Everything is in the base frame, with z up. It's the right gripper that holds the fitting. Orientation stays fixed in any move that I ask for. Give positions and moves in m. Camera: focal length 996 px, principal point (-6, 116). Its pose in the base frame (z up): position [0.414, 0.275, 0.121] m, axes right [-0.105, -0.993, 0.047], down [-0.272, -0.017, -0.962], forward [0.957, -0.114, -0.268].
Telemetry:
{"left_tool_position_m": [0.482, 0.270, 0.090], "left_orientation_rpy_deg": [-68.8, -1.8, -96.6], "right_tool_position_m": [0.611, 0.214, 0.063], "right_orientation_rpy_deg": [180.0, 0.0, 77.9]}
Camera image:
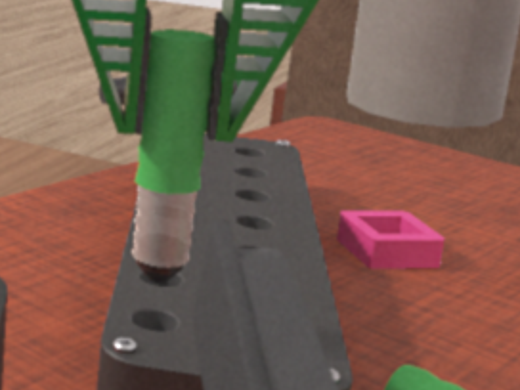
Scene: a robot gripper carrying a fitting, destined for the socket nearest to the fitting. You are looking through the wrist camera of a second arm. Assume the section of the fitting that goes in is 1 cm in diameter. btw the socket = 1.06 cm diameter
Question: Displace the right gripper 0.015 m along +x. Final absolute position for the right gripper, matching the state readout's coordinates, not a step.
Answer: [0.626, 0.214, 0.063]
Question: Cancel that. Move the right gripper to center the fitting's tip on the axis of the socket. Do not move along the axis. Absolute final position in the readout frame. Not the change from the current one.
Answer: [0.612, 0.213, 0.063]
